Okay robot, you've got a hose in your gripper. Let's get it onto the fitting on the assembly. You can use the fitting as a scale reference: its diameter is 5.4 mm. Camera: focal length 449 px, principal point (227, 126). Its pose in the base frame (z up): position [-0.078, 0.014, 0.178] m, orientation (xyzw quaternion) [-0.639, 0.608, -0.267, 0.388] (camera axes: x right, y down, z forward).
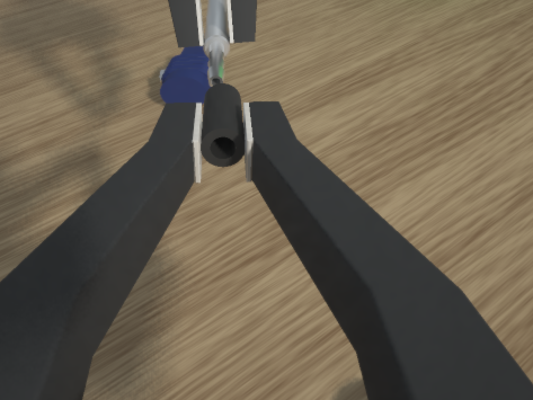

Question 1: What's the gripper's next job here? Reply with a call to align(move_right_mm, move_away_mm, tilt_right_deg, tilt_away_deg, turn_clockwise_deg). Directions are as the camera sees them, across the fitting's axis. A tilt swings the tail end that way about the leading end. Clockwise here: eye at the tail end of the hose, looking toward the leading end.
align(-2.0, -1.2, 0, 2, 0)

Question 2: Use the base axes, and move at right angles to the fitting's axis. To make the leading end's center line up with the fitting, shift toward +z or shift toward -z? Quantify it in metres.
0.0015 m +z

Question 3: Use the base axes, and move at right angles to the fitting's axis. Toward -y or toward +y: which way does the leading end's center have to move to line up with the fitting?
+y

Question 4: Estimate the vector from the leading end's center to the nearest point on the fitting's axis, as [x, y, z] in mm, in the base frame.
[-0.1, 1.8, 1.5]

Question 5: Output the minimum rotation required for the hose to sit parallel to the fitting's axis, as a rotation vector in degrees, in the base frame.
[0, -2, 0]

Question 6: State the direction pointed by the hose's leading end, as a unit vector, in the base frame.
[0.98, 0.15, -0.10]

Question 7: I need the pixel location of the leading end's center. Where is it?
(222, 99)

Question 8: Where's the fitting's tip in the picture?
(215, 82)

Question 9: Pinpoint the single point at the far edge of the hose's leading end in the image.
(222, 116)

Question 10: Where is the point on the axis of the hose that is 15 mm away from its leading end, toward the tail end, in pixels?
(222, 125)

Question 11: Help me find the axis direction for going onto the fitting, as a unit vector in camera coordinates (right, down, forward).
[-0.01, -0.50, 0.87]

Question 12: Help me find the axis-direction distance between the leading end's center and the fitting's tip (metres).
0.0091

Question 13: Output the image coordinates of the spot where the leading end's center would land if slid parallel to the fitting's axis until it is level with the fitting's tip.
(222, 86)

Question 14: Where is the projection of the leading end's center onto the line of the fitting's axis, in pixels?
(215, 95)
